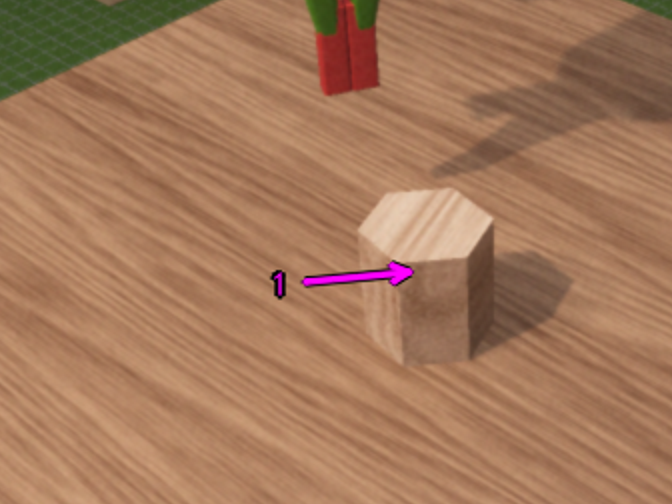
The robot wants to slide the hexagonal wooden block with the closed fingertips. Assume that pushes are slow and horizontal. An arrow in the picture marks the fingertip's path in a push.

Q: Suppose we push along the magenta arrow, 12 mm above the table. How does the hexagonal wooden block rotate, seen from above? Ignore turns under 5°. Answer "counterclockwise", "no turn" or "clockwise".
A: clockwise
